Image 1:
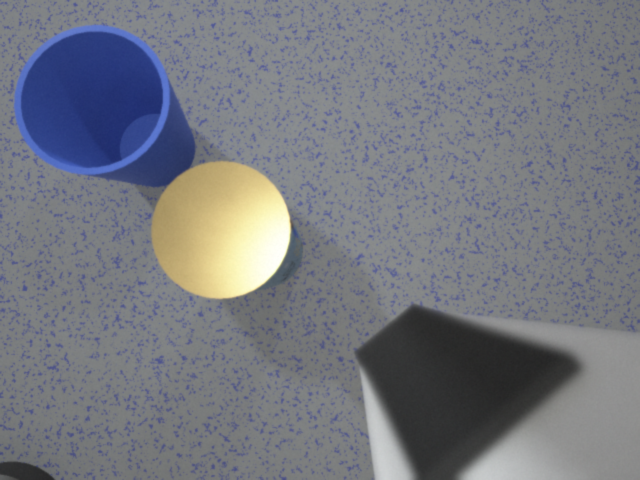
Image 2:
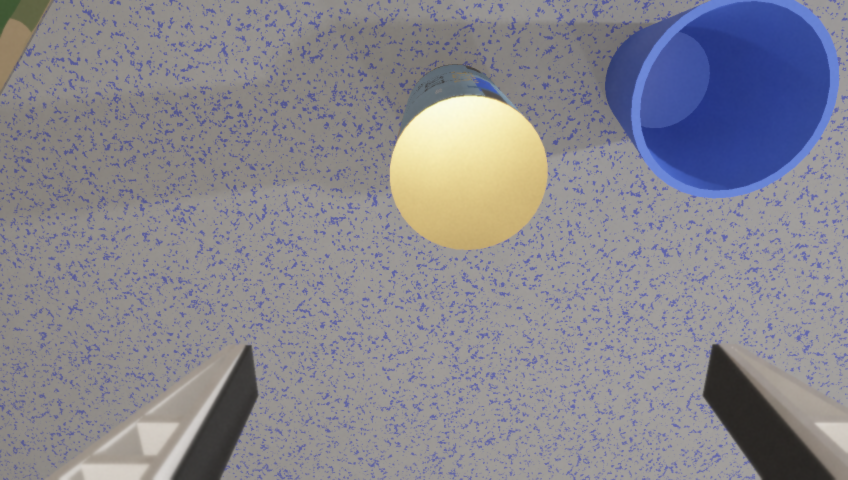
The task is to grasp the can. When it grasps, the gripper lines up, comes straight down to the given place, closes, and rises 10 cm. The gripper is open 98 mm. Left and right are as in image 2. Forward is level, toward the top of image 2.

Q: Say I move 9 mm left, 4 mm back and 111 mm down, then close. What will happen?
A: A finger catches its edge, and pushes it aside.

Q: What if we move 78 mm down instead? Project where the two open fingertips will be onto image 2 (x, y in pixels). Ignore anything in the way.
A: (319, 242) and (606, 240)

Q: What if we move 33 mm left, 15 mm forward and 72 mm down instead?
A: (212, 204) and (515, 202)

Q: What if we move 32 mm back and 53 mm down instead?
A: (312, 361) and (616, 360)

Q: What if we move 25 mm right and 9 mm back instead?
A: (370, 405) and (811, 405)
